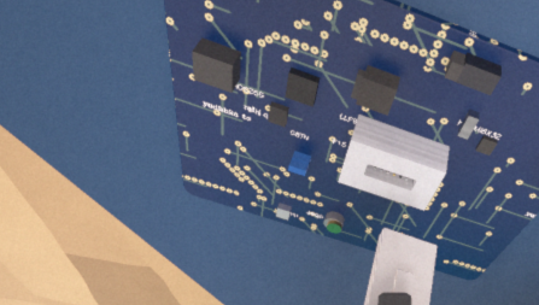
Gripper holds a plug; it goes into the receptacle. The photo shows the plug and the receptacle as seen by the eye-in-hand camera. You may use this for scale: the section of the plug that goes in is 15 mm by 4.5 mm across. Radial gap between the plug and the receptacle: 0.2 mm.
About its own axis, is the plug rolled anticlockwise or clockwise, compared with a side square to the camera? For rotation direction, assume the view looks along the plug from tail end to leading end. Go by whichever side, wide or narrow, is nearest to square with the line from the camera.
Clockwise
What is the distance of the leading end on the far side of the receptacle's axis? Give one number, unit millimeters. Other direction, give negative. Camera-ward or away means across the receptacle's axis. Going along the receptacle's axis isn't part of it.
-2.0
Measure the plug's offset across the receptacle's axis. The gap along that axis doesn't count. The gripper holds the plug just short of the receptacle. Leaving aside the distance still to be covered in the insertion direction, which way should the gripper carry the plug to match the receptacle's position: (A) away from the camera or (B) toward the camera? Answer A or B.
A
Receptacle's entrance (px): (390, 177)
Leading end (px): (408, 240)
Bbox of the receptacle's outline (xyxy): [363, 163, 417, 190]
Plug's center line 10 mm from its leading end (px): (402, 272)
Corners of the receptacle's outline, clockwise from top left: (367, 163), (417, 180), (411, 190), (363, 174)
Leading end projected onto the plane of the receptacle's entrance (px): (418, 178)
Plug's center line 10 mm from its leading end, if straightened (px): (403, 271)
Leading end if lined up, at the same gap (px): (376, 238)
